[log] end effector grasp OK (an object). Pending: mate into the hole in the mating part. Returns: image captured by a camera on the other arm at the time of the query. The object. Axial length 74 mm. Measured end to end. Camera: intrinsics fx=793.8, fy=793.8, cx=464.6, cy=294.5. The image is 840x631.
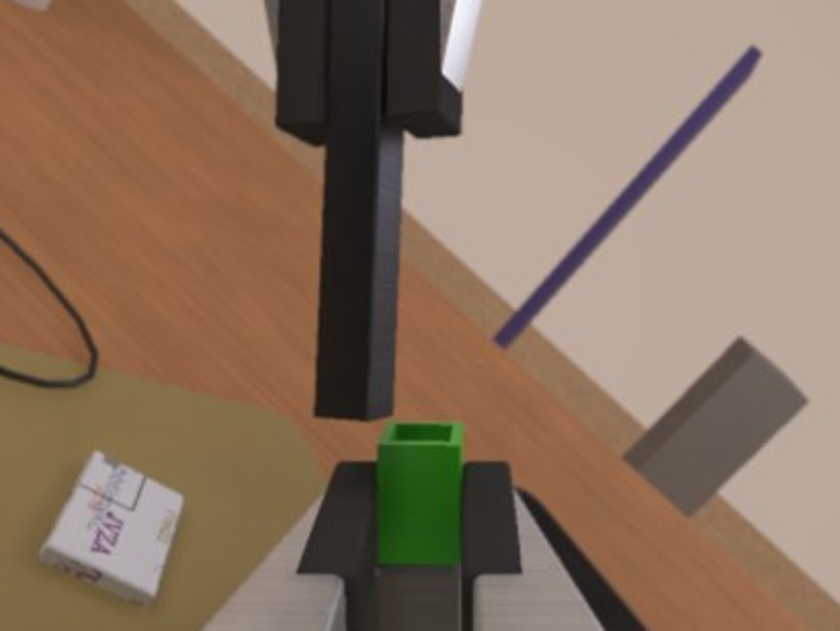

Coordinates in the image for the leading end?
[354, 416]
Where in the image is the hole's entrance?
[422, 432]
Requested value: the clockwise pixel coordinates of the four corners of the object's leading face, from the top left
[311, 417], [342, 411], [395, 415], [367, 422]
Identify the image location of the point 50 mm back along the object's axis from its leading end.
[366, 113]
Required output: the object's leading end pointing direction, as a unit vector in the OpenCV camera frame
[-0.04, 1.00, -0.03]
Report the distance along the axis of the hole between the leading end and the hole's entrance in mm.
5.7 mm
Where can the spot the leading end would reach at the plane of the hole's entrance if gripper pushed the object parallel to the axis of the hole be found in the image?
[354, 450]
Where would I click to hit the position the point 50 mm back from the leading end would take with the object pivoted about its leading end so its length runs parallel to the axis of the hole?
[350, 104]
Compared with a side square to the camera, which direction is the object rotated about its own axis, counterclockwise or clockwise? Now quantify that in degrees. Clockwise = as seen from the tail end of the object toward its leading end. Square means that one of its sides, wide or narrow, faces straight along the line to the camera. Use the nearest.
clockwise, 27.6 deg
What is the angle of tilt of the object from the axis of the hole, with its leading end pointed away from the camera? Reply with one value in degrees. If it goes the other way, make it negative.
-8.4
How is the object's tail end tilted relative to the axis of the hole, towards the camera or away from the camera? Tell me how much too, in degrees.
away, 8.4 deg
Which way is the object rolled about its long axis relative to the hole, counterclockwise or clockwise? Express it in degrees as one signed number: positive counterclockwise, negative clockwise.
-18.1
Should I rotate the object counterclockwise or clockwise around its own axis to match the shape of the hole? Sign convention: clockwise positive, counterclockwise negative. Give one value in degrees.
-18.1
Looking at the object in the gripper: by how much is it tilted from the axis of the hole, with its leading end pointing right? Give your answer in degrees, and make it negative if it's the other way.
-2.7
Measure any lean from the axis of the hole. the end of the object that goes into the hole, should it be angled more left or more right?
right
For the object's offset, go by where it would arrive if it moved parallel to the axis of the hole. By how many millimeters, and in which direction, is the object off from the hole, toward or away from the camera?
9.0 mm toward the camera
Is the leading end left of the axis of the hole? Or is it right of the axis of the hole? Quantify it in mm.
left, 11.4 mm
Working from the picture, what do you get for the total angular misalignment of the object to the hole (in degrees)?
8.8 deg
